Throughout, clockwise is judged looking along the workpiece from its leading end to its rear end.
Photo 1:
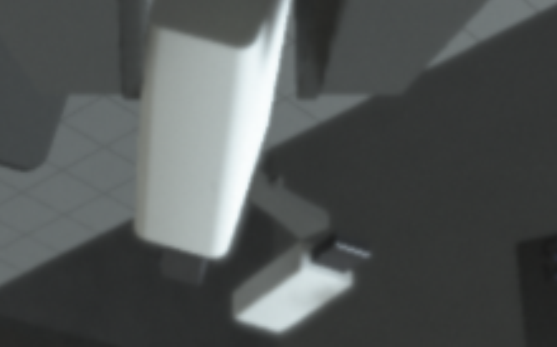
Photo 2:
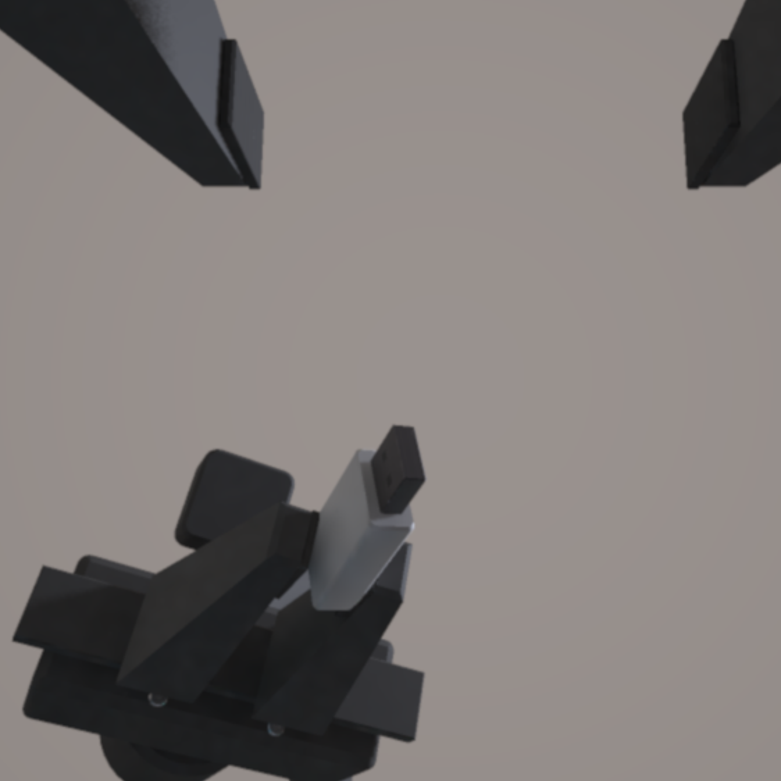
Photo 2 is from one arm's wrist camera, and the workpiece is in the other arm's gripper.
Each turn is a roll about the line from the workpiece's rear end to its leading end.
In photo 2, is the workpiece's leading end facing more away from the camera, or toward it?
Toward
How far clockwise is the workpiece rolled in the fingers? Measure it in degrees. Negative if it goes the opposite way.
-16
